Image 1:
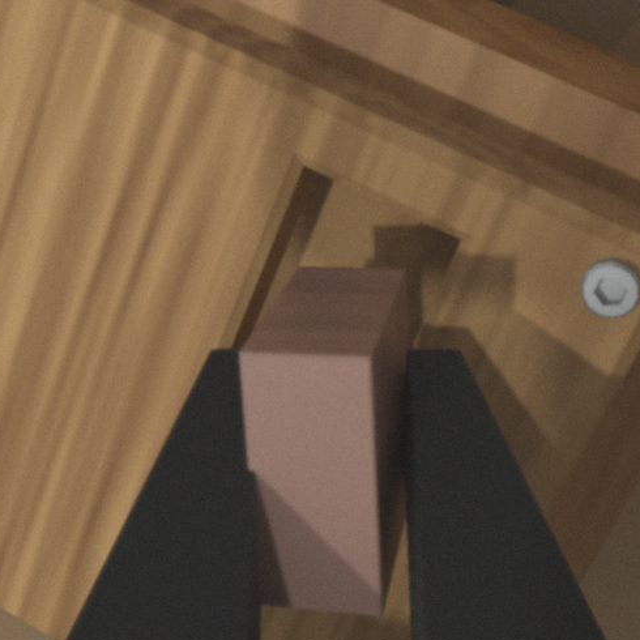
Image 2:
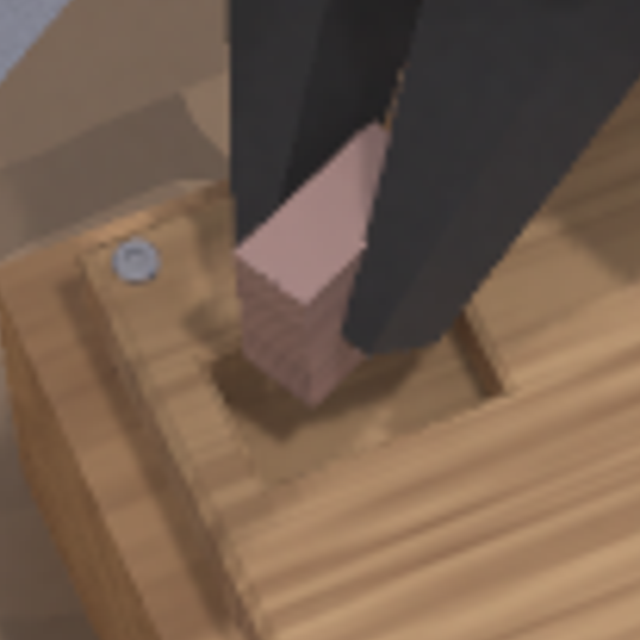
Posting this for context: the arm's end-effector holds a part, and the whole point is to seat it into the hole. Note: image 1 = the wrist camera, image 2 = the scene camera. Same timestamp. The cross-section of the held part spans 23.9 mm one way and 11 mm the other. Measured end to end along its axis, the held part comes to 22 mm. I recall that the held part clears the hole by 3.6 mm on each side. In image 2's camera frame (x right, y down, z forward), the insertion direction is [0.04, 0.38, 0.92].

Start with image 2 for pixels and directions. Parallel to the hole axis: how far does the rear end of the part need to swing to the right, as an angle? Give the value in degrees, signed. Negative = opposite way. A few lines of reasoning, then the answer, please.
Leading end at x=346, y=318
20 mm back along its center line: x=339, y=221
If it were straight, that would be at x=344, y=232
The difference has a component of 4.8 px to the left
At about 8.75 px/mm, that's 4.8 / 8.75 = 0.5 mm
Its rear end leans asin(0.5 / 20) = 1° that way, so its leading end points to the right
=> 1
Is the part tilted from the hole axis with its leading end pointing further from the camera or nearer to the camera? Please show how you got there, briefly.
If it were straight, the part would be seen about 29° from end-on
It's seen about 34° from end-on
Its rear end leans 34 - 29 = 5° further from the camera, so its leading end points nearer to the camera
=> nearer
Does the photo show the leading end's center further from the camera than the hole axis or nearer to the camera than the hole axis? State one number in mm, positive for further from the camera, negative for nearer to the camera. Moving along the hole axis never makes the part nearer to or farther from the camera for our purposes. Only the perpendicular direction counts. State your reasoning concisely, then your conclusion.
Image 2: leading end at x=346, y=318, hole at x=355, y=372
Image 1: leading end at x=357, y=376, hole at x=324, y=331
Let g be the gap along the axis, d the offset away from image 2's camera, and s the offset to the right in image 2
s ≈ -0.8 mm
In image 2 it looks 6.4 mm out along the axis: 0.48 g + 0.88 d = 6.4
In image 1 it looks 5.6 mm across the axis (right is positive): 0.99 d - 0.14 s = 5.6
Solving: g = 3.2 mm, d = 5.5 mm
=> 5.5
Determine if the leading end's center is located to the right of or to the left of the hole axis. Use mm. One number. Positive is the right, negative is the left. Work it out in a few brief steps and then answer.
Leading end at x=346, y=318, hole at x=355, y=372
Gap along the axis ≈ 3.3 mm
Pushed straight in, it lands at x=347, y=332
Its miss has a component of 7.1 px to the left
Scale that way ≈ 8.44 px/mm
Offset = 7.1 / 8.44 = 0.8 mm
=> -0.8
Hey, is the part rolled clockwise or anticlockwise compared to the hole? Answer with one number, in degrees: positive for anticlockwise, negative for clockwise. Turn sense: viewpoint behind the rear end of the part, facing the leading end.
25
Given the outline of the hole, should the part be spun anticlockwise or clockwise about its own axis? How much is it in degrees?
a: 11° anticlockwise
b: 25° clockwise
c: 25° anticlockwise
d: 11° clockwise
b
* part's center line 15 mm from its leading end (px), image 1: x=328, y=447
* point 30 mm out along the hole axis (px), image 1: x=220, y=461
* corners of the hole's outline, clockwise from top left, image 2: x=204, y=358, x=444, y=264, x=506, y=387, x=264, y=482
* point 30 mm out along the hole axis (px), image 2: x=352, y=244
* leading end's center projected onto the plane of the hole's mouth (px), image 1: x=365, y=364
